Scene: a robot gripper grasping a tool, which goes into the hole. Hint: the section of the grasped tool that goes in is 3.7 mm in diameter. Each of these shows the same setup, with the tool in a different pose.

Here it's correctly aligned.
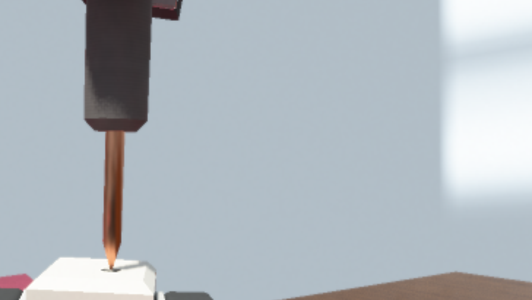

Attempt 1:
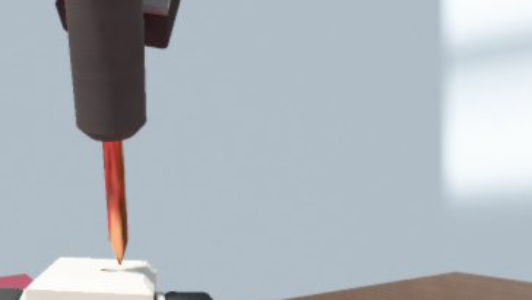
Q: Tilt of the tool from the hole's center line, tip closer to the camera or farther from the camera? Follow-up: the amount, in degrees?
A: 22° farther
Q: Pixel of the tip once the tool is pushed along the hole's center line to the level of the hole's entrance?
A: (120, 270)

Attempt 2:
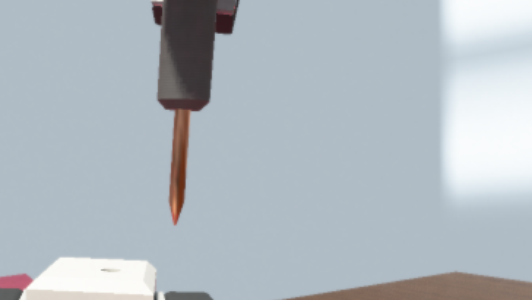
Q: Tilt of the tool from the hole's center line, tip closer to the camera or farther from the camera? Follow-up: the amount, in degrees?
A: 1° farther
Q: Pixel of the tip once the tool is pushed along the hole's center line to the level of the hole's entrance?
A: (173, 252)

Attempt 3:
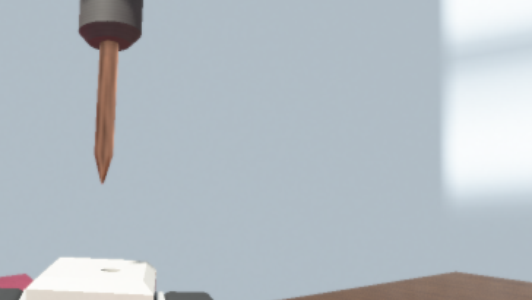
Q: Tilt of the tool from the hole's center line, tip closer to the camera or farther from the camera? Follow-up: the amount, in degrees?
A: 10° closer
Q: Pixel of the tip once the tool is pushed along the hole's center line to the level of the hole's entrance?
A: (99, 269)
